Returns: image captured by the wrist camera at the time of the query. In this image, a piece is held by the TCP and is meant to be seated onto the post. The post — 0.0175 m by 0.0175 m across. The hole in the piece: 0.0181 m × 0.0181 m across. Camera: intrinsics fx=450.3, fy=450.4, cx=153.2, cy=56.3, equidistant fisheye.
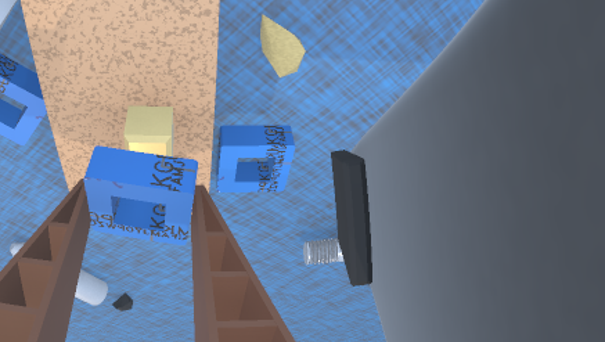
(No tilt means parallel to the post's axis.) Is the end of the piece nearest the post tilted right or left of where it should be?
right
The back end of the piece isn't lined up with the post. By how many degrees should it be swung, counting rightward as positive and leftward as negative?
+5.6°
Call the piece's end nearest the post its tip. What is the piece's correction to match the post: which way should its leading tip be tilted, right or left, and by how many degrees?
Left, 5.6 degrees
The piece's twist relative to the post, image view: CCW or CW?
CW
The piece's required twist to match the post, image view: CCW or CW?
CCW
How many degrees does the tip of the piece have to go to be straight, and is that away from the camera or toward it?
3.3°, away from the camera
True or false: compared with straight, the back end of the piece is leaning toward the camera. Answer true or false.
false
